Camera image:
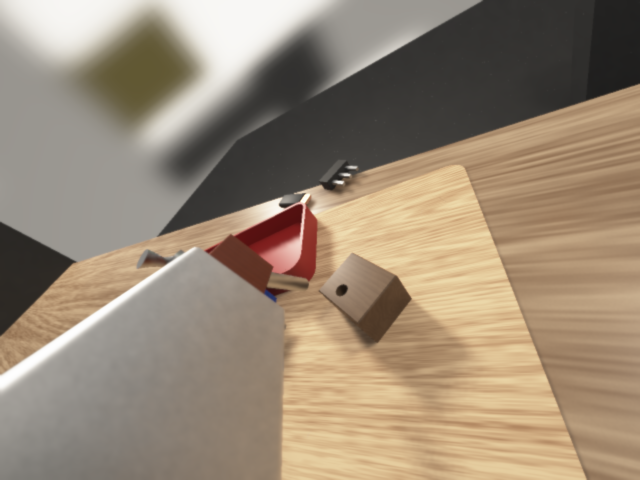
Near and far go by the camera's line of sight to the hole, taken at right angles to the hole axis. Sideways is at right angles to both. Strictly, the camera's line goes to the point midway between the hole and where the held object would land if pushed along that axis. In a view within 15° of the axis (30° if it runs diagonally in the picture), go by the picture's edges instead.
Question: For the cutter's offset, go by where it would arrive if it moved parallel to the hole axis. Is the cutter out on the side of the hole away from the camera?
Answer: Yes

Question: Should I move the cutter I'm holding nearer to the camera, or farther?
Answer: I should move it nearer.

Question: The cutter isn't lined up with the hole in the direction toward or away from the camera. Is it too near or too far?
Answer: Too far

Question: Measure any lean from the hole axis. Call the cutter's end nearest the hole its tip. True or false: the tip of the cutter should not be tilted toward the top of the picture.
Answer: True

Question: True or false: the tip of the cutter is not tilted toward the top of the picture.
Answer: False

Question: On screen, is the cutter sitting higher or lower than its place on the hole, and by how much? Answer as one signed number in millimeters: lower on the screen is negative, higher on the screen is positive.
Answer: -13.7 mm

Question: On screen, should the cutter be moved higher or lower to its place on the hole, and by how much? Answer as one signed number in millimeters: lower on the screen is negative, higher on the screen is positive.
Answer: +13.7 mm

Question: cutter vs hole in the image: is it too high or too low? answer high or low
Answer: low

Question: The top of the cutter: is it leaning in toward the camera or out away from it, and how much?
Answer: In toward the camera, 18 degrees

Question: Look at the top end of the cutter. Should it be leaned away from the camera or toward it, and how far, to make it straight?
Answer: Away from the camera, 18 degrees

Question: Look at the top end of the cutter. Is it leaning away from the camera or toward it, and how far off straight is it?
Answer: Toward the camera, 18 degrees
